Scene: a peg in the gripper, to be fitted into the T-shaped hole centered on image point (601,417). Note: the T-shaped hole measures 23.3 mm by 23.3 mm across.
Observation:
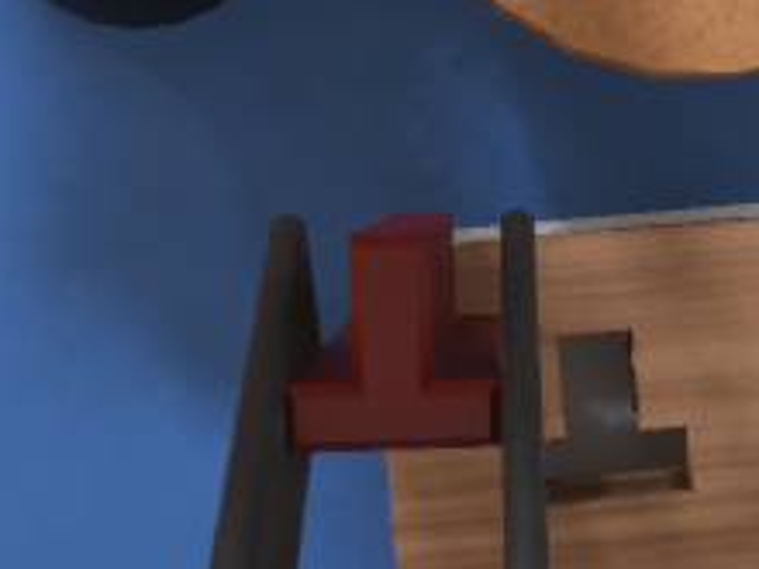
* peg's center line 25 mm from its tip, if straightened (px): [410, 298]
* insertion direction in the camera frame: [-0.04, -0.01, 1.00]

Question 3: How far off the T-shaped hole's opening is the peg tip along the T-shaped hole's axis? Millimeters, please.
Can't tell exactly from nearly end-on: about 0 to 7 mm. A side view would settle it.

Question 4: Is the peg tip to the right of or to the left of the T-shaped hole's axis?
left

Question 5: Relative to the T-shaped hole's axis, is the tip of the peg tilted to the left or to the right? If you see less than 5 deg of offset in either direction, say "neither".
neither
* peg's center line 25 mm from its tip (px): [415, 305]

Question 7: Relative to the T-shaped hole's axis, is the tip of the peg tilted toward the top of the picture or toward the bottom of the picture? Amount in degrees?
2 deg up

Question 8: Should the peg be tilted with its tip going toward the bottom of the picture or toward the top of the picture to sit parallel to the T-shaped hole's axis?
down
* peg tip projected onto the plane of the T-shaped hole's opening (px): [429, 285]

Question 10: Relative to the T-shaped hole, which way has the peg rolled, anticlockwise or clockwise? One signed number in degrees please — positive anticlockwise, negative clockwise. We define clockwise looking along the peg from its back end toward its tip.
-4

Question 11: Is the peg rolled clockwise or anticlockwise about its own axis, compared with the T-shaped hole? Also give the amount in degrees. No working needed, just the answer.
4 deg clockwise
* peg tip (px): [427, 286]

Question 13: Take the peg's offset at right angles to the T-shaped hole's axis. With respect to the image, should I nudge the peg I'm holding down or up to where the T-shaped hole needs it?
down
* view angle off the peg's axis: 6 deg
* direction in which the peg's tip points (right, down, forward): [-0.06, -0.04, 1.00]
